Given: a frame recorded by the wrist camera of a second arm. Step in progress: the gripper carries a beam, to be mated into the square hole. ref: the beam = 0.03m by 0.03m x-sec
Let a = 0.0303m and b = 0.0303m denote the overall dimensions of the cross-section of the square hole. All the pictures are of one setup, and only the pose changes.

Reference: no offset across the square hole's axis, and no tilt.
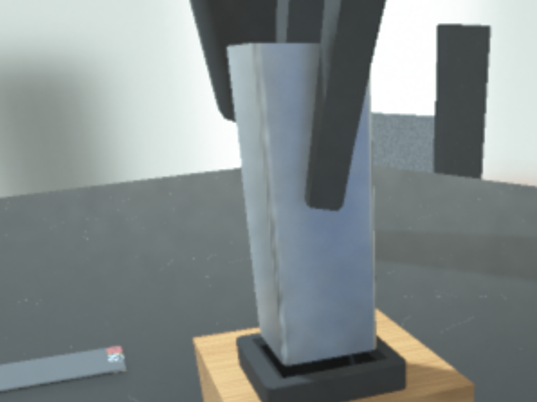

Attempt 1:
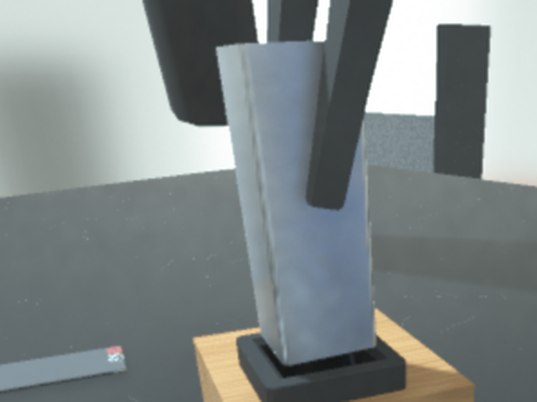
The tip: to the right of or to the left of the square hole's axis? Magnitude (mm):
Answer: right, 0.1 mm
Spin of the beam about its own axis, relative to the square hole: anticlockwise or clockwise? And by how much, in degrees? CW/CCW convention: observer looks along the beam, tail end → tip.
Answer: 0°
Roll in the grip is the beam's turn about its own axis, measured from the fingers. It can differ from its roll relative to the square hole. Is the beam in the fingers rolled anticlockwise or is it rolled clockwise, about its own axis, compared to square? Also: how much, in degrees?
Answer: clockwise, 5°
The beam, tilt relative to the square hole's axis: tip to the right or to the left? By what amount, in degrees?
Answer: right, 2°

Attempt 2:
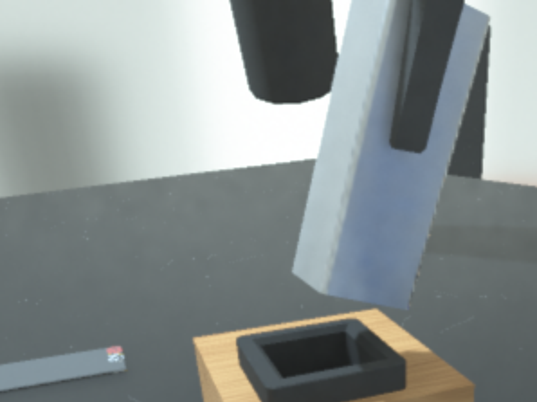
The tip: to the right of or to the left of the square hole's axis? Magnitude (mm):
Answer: right, 11.0 mm
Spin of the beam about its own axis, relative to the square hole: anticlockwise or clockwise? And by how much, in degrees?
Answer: 0°
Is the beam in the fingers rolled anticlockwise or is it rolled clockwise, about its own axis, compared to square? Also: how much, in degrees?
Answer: 0°
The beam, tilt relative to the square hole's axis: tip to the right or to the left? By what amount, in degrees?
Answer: left, 17°

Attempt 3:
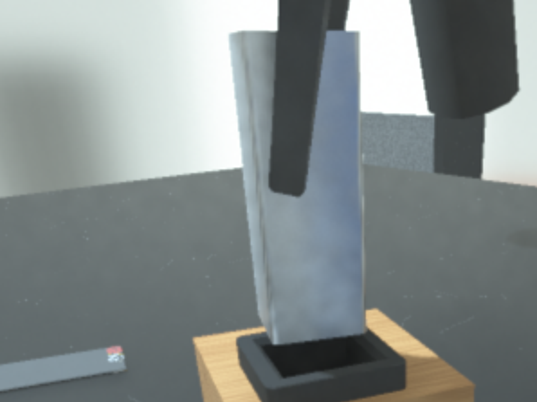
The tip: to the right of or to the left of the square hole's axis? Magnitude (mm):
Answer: left, 1.6 mm
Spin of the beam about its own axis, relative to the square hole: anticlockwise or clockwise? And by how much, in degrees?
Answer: clockwise, 5°
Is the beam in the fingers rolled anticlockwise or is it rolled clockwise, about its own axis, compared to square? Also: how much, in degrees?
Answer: anticlockwise, 20°
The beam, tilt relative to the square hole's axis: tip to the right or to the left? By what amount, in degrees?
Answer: 0°
